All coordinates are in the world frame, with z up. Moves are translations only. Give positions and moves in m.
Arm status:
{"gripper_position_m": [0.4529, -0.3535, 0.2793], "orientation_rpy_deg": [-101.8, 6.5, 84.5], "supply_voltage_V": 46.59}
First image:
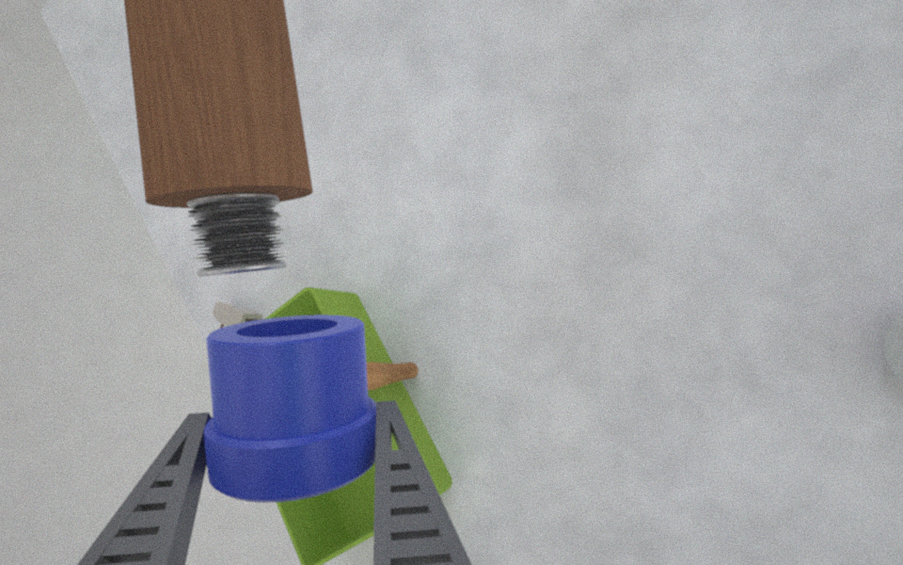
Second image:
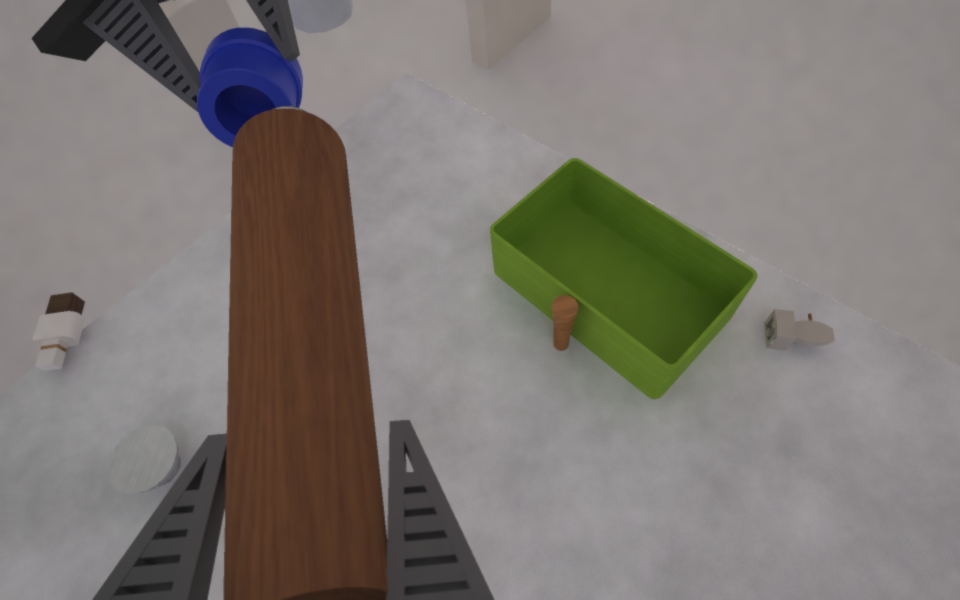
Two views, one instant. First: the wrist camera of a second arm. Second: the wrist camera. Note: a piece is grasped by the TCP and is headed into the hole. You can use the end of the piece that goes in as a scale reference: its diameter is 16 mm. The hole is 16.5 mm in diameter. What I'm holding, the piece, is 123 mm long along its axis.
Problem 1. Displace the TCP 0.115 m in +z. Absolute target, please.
[0.4529, -0.3535, 0.3943]
